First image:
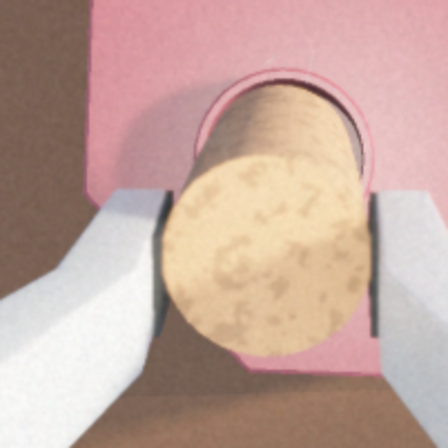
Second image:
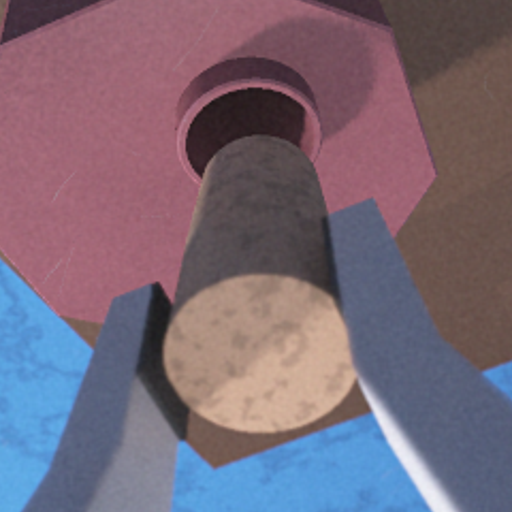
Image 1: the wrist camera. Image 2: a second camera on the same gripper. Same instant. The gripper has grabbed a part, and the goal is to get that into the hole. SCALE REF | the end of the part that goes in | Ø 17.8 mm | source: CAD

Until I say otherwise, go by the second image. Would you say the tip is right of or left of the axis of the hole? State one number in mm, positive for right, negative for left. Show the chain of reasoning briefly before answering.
Tip at (260, 190), hole at (250, 143)
Gap along the axis ≈ 10.3 mm
Pushed straight in, it lands at (252, 144)
Its miss has a component of 1.2 px right
Scale that way ≈ 6.99 px/mm
Offset = 1.2 / 6.99 = 0.2 mm
Final answer: 0.2
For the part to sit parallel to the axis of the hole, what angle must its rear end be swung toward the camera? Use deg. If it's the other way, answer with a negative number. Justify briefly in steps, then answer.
If it were straight, the part would be seen about 40° from end-on
It's seen about 26° from end-on
Its rear end leans 40 - 26 = 14° toward the camera, so its tip points away from the camera
Final answer: -14
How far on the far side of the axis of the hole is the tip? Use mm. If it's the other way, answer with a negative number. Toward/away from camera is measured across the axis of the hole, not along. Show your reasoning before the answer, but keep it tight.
Tip at (260, 190), hole at (250, 143)
Gap along the axis ≈ 10.3 mm
Pushed straight in, it lands at (252, 144)
Its miss has a component of 1.2 px away from the camera
Scale that way ≈ 5.63 px/mm
Offset = 1.2 / 5.63 = 0.2 mm
Final answer: 0.2
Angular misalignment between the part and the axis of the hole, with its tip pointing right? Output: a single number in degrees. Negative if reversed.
4
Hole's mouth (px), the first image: (283, 158)
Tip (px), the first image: (279, 156)
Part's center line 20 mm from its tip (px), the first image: (273, 206)
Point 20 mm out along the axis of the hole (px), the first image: (276, 157)
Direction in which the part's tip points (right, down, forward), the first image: [0.00, -0.25, 0.97]
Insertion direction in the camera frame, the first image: [0.01, 0.01, 1.00]
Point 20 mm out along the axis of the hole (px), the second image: (267, 237)
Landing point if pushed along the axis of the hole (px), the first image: (282, 156)
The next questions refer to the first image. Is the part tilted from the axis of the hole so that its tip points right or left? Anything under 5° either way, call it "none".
none
